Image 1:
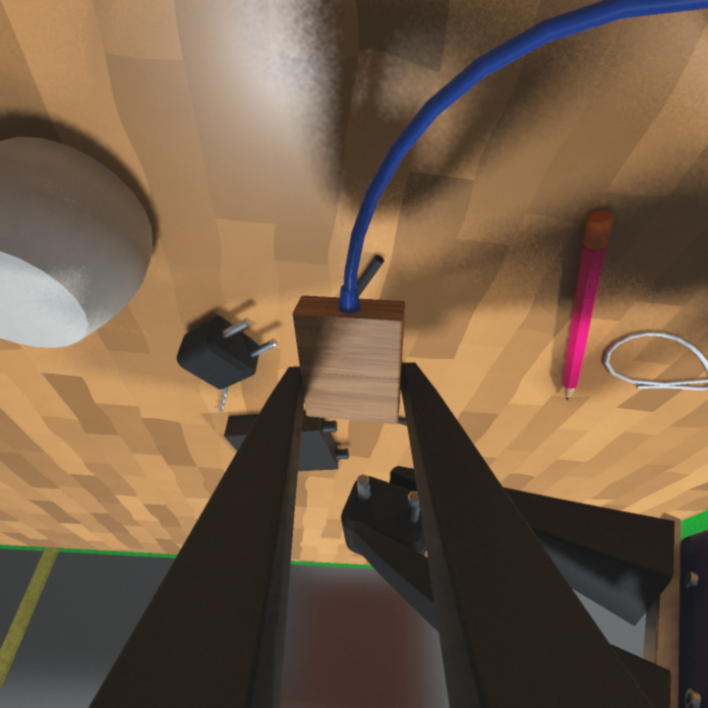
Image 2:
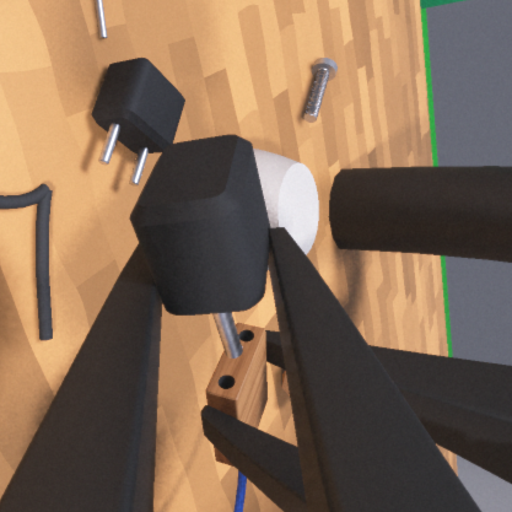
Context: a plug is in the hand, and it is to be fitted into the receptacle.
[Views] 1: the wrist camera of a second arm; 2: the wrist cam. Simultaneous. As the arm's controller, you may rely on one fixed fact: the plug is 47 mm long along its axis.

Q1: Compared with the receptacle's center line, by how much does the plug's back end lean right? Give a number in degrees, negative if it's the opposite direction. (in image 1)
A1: +1
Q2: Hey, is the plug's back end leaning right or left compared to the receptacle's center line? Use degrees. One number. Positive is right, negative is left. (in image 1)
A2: +1
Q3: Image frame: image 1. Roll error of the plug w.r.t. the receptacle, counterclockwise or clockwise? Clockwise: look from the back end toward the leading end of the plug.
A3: Counterclockwise
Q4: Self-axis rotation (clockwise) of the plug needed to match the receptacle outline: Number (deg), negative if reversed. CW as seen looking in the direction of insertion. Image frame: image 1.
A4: +13
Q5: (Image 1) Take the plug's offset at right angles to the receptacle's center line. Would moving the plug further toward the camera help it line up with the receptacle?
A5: No
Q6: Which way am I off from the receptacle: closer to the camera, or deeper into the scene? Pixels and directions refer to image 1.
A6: Closer to the camera.
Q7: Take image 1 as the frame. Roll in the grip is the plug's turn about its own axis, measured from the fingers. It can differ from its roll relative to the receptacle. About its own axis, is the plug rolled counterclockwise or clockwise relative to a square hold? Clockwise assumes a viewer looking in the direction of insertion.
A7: Clockwise
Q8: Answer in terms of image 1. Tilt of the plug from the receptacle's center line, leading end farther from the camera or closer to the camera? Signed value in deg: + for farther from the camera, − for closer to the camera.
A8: -9
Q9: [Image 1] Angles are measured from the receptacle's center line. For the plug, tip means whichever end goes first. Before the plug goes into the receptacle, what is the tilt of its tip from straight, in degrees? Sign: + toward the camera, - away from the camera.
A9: +9°
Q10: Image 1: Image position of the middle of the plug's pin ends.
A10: (388, 487)
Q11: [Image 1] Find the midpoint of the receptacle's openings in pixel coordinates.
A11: (353, 409)
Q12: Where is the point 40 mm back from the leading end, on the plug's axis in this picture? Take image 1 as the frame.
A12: (388, 531)
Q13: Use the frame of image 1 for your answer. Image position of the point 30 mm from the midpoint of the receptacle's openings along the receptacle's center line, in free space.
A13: (355, 468)
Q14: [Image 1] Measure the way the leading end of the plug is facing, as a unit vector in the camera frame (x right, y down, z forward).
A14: [-0.06, -0.68, -0.73]
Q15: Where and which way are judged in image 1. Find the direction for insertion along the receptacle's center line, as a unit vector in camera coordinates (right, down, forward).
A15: [-0.03, -0.79, -0.61]
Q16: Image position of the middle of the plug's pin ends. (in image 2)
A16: (238, 325)
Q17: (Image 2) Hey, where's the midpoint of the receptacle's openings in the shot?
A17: (236, 357)
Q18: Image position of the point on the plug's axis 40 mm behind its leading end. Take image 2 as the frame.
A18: (200, 195)
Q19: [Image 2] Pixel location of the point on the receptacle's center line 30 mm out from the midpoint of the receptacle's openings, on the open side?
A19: (230, 288)
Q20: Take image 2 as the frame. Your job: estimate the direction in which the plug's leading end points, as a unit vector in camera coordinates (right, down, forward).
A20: [0.22, 0.82, 0.53]
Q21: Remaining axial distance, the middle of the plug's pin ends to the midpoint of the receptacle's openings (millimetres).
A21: 30.0 mm
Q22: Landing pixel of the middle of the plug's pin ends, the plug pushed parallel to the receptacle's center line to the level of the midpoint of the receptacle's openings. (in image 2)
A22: (244, 395)
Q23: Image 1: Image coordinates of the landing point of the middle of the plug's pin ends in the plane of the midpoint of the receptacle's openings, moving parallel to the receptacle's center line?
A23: (390, 428)
